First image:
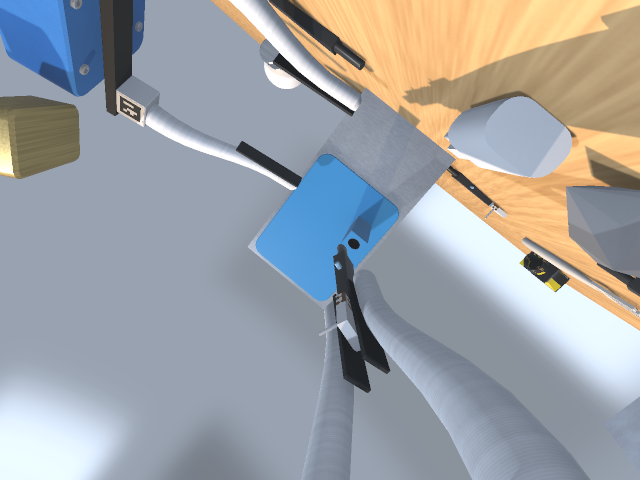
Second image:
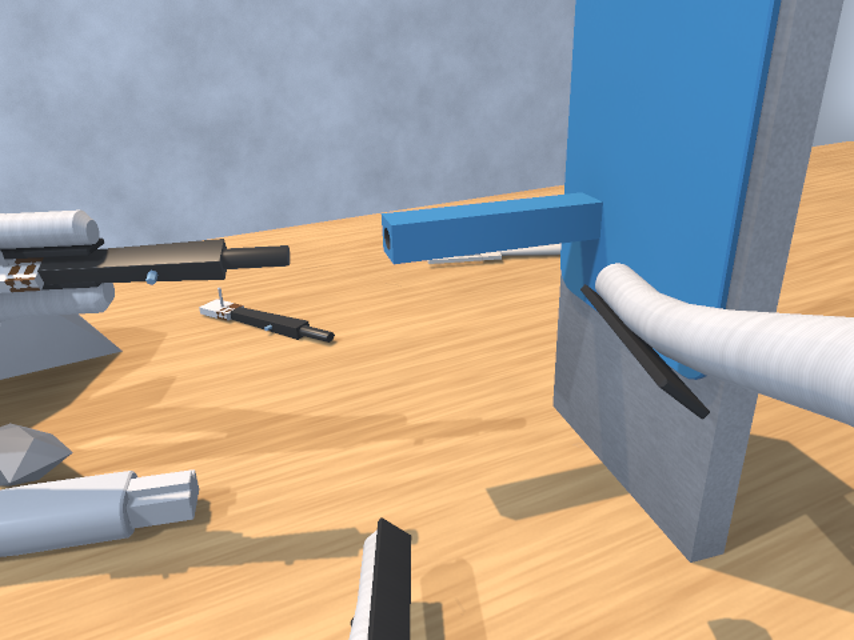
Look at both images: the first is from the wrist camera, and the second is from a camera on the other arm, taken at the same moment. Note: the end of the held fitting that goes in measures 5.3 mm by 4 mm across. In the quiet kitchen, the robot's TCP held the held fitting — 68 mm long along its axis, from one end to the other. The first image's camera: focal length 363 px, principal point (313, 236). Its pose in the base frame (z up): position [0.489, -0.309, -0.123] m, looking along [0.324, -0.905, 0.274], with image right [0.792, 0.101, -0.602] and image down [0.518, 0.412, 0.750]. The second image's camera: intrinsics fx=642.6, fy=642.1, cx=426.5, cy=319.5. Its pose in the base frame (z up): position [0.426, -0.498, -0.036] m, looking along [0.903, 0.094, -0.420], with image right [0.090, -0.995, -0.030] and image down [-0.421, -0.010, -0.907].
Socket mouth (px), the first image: (353, 243)
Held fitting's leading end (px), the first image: (341, 249)
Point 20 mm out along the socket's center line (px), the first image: (350, 253)
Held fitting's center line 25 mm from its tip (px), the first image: (344, 271)
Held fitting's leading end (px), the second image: (288, 255)
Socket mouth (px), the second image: (387, 238)
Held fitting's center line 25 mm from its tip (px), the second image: (172, 262)
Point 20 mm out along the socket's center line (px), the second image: (301, 248)
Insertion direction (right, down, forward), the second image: [0.96, -0.14, 0.24]
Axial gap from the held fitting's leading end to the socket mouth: 2.3 cm
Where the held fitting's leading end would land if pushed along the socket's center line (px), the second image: (391, 243)
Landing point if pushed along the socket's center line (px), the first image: (347, 238)
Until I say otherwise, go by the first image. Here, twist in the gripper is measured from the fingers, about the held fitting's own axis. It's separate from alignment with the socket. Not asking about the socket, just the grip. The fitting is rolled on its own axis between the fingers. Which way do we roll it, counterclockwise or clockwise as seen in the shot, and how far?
Counterclockwise, 21°
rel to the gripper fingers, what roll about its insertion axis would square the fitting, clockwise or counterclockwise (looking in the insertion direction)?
counterclockwise
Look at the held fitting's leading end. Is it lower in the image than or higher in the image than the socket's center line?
Higher
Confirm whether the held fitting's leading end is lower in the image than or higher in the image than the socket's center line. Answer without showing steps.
Higher
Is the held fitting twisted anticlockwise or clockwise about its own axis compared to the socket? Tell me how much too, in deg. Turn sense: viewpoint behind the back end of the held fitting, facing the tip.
21° clockwise
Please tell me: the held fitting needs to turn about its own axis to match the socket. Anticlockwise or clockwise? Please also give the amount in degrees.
21° anticlockwise
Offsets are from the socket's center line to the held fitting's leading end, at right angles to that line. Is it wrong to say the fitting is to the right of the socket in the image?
Yes
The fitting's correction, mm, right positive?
3 mm
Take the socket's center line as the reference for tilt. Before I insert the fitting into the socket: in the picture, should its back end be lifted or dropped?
Lifted
